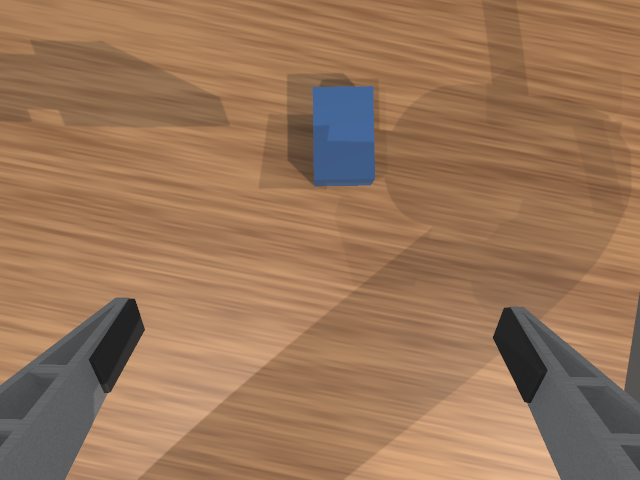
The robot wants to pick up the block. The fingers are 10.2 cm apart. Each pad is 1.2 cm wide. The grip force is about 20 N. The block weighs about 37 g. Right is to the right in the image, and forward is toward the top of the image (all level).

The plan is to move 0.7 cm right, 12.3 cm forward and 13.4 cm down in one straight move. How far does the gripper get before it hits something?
About 17.5 cm

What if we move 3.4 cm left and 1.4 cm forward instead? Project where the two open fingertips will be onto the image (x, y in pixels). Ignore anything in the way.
[25, 264] and [379, 272]

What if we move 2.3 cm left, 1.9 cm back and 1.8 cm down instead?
[95, 363] and [403, 370]

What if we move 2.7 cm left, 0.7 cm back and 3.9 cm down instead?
[119, 317] and [382, 323]

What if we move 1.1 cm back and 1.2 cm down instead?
[158, 342] and [480, 349]
